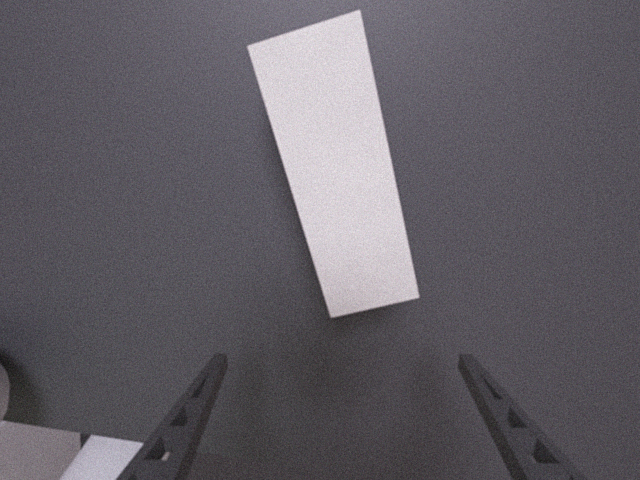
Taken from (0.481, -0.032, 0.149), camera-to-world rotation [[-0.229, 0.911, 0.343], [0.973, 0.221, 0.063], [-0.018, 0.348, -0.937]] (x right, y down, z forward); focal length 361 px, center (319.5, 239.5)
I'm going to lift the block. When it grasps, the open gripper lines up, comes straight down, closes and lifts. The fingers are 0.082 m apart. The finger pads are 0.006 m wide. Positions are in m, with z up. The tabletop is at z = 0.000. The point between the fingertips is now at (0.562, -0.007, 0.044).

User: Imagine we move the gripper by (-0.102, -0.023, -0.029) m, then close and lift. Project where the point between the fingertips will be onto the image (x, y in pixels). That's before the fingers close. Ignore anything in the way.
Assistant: (349, 42)

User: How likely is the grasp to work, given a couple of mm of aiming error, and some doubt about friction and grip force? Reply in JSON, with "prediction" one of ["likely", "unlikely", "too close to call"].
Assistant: {"prediction": "too close to call"}

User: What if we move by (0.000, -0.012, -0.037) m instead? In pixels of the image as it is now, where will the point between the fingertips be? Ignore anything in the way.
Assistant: (313, 300)

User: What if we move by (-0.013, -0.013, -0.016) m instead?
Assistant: (316, 298)

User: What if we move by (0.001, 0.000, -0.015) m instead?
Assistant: (340, 335)
